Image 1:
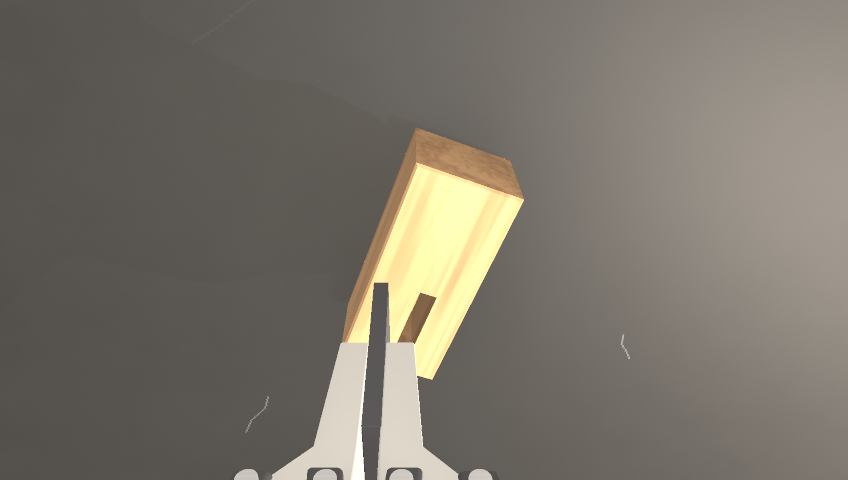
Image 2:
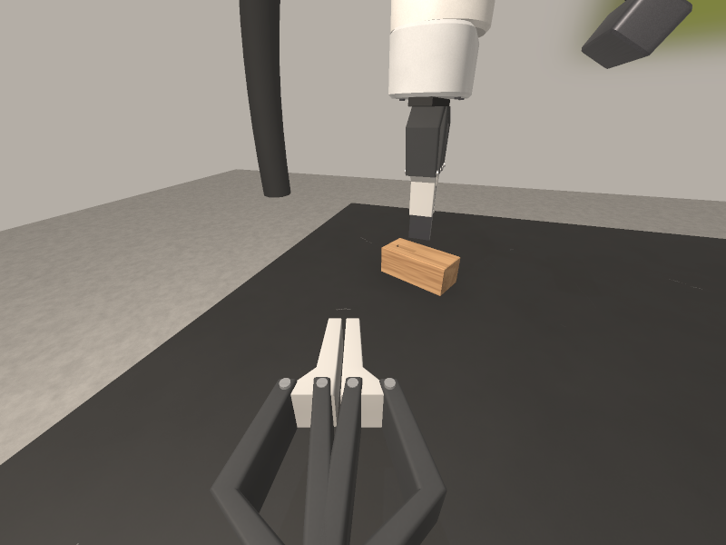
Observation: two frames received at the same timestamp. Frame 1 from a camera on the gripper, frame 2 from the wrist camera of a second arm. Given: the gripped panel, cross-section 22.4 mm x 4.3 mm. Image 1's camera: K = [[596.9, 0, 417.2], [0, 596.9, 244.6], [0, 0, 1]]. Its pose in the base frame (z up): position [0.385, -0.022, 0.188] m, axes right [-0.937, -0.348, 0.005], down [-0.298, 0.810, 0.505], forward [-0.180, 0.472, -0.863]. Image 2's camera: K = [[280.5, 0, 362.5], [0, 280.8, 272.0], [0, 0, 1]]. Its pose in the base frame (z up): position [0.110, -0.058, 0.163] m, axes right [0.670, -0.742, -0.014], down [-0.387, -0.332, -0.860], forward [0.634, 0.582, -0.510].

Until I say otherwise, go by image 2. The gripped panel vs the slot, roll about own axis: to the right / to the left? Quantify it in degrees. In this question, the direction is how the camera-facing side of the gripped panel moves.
right, 20.4°

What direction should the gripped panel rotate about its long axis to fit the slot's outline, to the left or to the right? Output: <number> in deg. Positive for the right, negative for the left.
-20.4

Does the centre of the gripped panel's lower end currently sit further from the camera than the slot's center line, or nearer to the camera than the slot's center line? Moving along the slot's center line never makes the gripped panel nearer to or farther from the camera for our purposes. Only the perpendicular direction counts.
further
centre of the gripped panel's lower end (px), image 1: (382, 312)
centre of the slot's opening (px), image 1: (415, 322)
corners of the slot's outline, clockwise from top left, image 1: (419, 292), (436, 297), (411, 351), (394, 347)
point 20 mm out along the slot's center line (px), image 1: (415, 364)
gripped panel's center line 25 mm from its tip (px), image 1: (378, 367)
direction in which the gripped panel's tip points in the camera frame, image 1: [-0.01, -0.50, 0.87]
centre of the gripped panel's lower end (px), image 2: (419, 238)
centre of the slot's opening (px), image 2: (406, 248)
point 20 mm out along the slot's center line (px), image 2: (407, 231)
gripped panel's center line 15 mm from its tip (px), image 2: (420, 225)
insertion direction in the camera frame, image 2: [0.01, 0.86, 0.51]
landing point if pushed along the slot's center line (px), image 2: (418, 246)
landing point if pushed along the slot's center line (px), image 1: (383, 295)
